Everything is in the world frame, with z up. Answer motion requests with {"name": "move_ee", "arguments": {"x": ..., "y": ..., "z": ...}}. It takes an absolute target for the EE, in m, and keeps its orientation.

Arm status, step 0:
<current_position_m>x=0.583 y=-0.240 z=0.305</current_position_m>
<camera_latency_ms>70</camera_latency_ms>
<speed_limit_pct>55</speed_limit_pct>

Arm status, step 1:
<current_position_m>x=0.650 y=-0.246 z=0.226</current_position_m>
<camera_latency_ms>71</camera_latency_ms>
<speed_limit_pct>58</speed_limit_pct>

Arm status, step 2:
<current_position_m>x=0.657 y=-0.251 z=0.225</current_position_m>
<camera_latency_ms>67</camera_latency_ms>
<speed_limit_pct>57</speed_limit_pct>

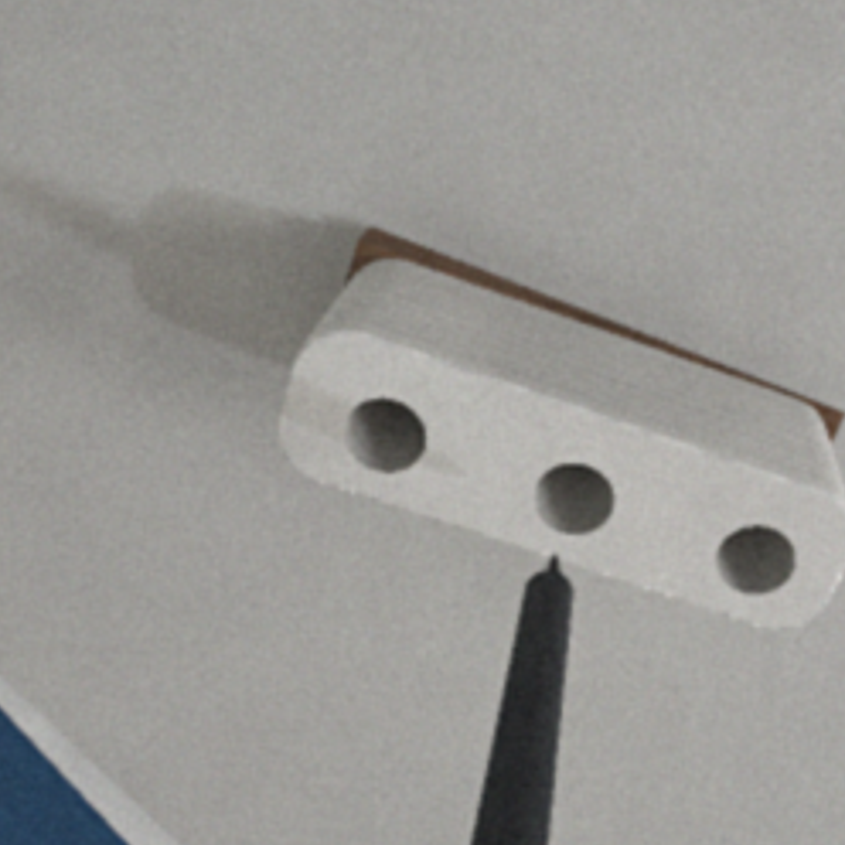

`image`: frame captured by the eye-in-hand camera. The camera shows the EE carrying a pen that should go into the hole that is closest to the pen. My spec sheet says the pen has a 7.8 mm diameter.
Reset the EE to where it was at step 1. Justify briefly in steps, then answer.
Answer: Now at x=0.657 y=-0.251 z=0.225
Move by x=-0.007 y=0.005 z=0.001
x: 0.657 - 0.007 = 0.650
y: -0.251 + 0.005 = -0.246
z: 0.225 + 0.001 = 0.226
Final answer: {"name": "move_ee", "arguments": {"x": 0.650, "y": -0.246, "z": 0.226}}
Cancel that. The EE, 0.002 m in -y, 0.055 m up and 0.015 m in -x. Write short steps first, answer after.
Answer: Now at x=0.657 y=-0.251 z=0.225
Move by x=-0.015 y=-0.002 z=0.055
x: 0.657 - 0.015 = 0.642
y: -0.251 - 0.002 = -0.253
z: 0.225 + 0.055 = 0.280
Final answer: {"name": "move_ee", "arguments": {"x": 0.642, "y": -0.253, "z": 0.280}}
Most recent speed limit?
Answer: 57%
